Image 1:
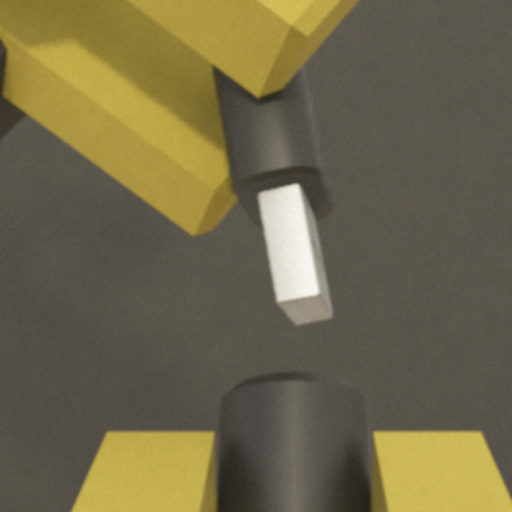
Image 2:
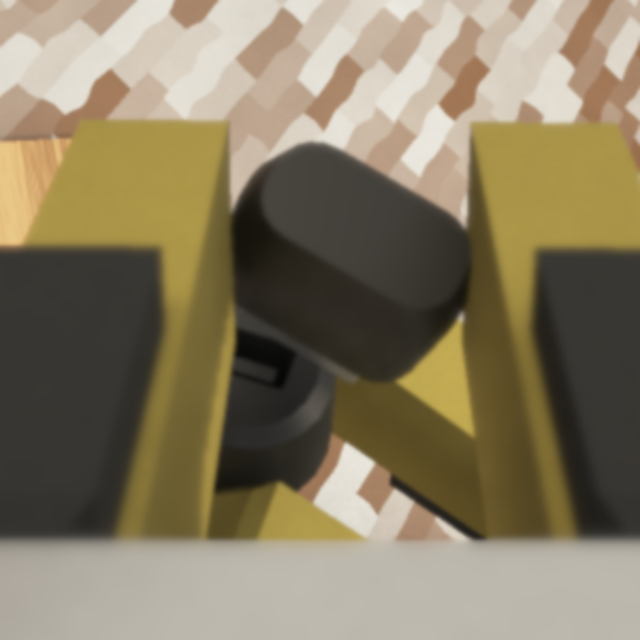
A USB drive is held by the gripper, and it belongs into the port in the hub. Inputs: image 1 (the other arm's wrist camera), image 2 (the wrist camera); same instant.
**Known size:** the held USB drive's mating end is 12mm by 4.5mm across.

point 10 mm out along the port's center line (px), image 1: (298, 316)
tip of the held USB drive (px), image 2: (306, 330)
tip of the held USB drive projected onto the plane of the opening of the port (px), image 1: (306, 377)
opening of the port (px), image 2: (230, 349)
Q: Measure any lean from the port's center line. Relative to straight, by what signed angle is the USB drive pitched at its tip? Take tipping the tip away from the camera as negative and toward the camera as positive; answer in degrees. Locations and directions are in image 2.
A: -13°
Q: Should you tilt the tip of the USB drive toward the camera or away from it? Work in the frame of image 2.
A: toward
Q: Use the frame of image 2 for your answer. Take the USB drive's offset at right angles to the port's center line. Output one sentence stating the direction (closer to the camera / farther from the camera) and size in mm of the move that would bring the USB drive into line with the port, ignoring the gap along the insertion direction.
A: Move it 1.9 mm farther from the camera.
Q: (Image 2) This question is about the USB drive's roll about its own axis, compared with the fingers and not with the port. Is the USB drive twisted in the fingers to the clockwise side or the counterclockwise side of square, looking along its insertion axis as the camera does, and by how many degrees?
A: the clockwise side, 29 degrees
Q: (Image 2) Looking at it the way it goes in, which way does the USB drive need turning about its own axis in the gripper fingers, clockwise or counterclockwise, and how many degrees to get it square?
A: 29° counterclockwise
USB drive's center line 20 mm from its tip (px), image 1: (274, 134)
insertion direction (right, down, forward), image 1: [0.00, 0.94, -0.34]
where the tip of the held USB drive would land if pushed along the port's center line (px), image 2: (305, 365)
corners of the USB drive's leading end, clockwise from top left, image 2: (262, 276), (375, 342), (352, 385), (237, 317)
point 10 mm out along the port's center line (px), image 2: (227, 300)
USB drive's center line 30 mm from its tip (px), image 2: (362, 232)
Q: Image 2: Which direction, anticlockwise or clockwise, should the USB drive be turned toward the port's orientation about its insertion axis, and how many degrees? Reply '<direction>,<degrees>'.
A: anticlockwise,9
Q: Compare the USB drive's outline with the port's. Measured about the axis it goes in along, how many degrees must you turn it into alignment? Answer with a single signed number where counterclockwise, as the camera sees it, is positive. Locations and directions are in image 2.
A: +9 degrees
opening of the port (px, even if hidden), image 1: (299, 400)
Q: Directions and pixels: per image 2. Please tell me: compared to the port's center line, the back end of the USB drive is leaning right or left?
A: right
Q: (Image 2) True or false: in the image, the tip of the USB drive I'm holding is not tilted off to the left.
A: False
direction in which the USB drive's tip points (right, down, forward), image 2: [-0.18, 0.38, 0.91]
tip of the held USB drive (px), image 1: (306, 311)
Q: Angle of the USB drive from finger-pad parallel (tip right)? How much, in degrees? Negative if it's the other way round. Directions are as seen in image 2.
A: -9
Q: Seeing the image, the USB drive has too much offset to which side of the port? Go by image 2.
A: The right
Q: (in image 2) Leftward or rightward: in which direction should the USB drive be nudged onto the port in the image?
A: Leftward
